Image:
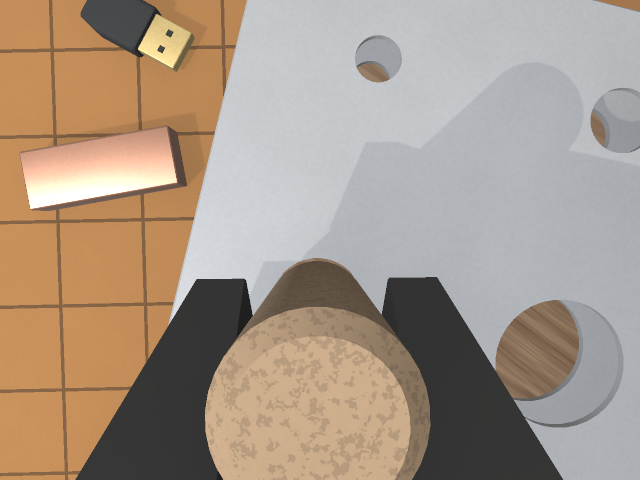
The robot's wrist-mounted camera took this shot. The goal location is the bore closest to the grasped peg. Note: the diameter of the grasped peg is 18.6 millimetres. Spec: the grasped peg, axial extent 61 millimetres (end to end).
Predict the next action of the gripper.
It's lined up and straight, so push it straight in.
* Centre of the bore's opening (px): (317, 304)
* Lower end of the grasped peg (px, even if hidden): (317, 308)
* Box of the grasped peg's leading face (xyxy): [280, 270, 354, 345]
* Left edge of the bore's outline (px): (271, 304)
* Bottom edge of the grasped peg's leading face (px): (317, 345)
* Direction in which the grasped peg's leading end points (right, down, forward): [-0.01, -0.03, 1.00]
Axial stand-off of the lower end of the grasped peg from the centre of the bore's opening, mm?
Hard to tell from nearly end-on: roughly 0 to 12 mm. A side view would help.
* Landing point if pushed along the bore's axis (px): (317, 303)
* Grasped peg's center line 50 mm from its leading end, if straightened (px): (318, 385)
